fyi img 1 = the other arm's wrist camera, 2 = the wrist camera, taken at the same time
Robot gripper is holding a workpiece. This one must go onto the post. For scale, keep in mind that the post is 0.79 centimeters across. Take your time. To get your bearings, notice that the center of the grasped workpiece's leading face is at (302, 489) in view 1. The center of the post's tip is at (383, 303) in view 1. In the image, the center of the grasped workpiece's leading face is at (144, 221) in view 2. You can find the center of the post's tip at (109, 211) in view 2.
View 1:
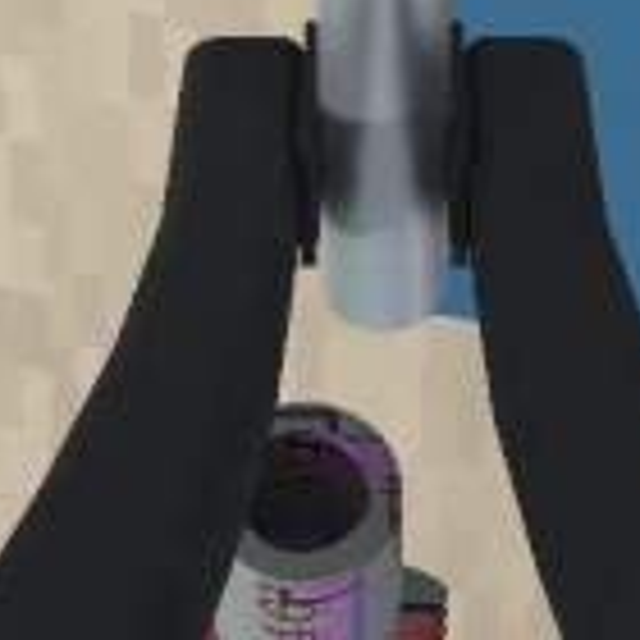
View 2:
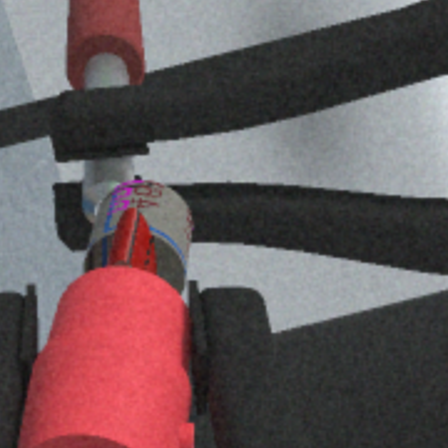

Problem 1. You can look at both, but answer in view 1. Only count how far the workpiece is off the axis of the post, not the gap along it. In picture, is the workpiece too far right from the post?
No
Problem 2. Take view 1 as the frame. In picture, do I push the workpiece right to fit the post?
Yes
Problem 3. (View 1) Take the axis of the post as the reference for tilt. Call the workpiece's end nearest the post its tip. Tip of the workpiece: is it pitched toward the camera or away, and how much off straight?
Toward, 8°
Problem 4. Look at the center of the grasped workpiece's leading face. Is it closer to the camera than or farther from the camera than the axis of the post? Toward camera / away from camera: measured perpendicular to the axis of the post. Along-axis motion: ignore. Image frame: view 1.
closer
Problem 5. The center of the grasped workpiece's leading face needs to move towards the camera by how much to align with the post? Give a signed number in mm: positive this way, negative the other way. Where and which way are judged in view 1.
-5
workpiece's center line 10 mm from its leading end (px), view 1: (305, 572)
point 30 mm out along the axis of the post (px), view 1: (383, 612)
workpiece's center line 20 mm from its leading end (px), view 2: (127, 309)
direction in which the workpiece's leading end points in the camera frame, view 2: [0.16, -0.37, 0.92]
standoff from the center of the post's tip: 12 mm
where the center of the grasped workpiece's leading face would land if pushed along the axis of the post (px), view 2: (141, 178)
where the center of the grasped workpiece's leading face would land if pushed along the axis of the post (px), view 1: (299, 361)
